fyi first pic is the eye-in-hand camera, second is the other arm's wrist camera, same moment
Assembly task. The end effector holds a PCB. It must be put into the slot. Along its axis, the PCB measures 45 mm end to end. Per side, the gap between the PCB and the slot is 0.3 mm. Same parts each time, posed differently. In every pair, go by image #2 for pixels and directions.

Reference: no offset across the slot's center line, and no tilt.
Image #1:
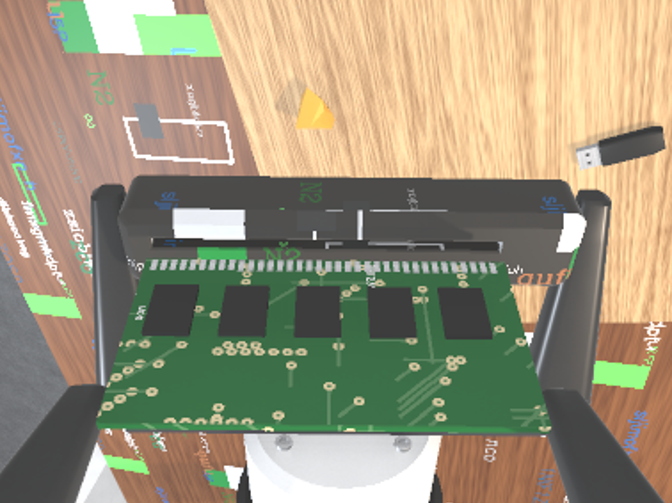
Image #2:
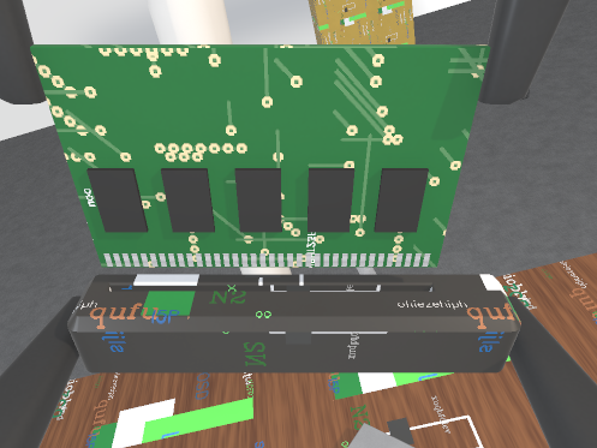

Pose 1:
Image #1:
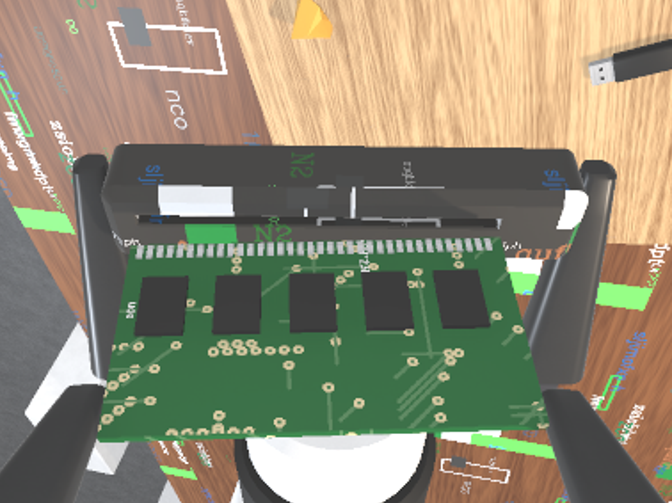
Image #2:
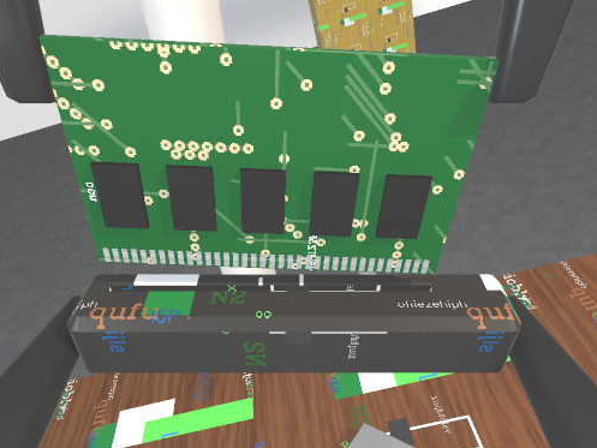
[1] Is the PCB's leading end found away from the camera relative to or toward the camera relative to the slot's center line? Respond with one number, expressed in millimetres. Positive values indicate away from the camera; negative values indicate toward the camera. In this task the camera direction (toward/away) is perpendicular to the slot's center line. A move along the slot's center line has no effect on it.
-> 0
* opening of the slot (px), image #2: (270, 287)
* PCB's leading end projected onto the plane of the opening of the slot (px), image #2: (270, 287)
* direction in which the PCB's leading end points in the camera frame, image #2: [-0.05, 0.77, 0.64]

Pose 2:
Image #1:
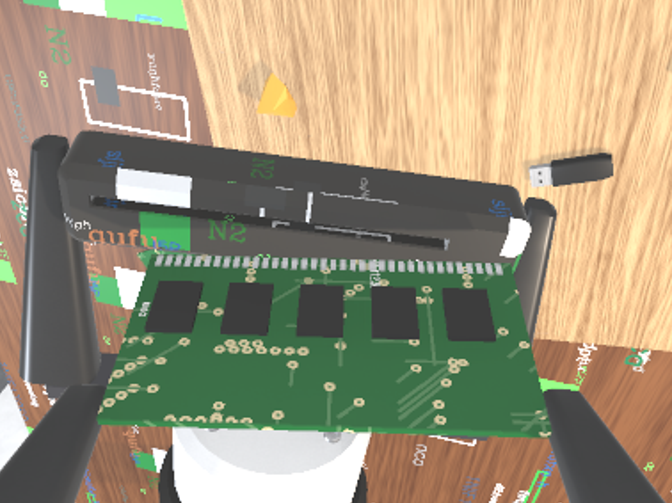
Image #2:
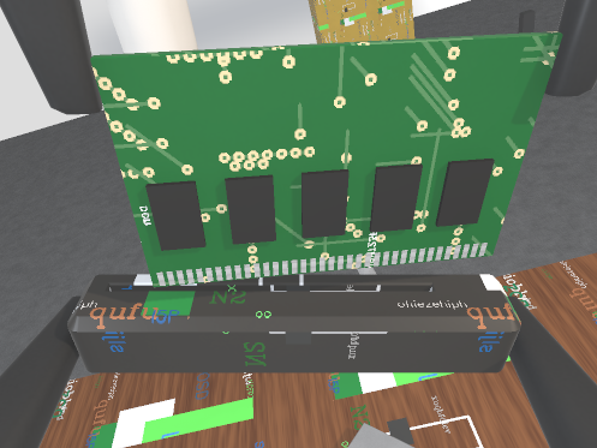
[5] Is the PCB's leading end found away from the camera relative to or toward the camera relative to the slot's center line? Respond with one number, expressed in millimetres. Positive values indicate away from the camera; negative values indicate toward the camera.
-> -2
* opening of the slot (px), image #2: (270, 287)
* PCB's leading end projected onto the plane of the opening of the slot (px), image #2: (326, 294)
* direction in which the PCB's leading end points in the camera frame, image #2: [0.02, 0.76, 0.65]

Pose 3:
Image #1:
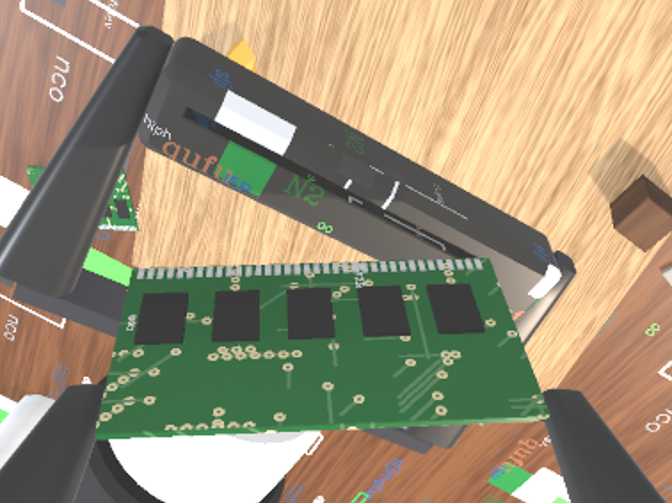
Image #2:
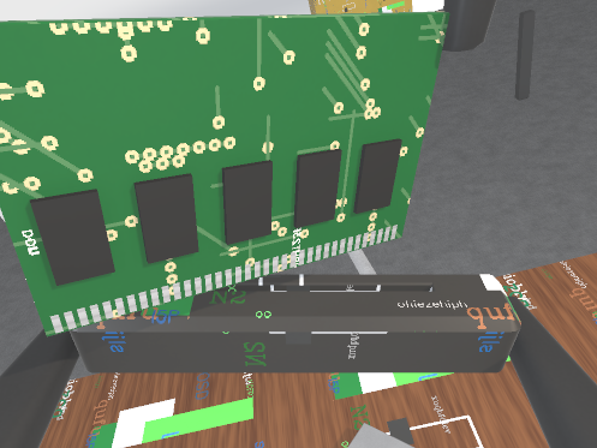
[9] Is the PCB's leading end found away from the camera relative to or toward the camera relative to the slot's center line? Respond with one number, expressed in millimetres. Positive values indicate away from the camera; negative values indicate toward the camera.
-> -11
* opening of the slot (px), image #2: (270, 287)
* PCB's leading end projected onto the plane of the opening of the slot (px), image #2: (255, 321)
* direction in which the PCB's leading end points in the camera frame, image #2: [-0.05, 0.80, 0.60]

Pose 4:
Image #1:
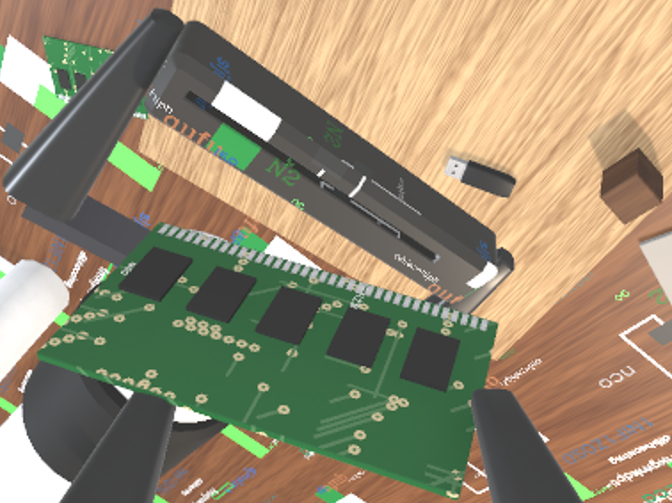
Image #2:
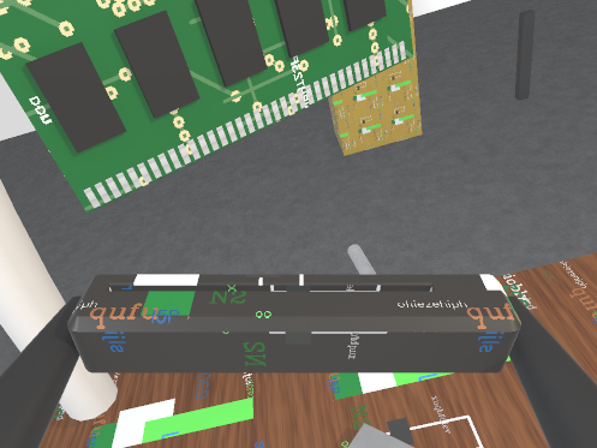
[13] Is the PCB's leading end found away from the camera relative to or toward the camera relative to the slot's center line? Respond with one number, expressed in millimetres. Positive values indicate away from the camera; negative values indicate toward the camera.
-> 7
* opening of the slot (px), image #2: (270, 287)
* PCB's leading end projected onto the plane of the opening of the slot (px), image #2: (271, 268)
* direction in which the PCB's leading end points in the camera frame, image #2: [0.27, 0.76, 0.60]
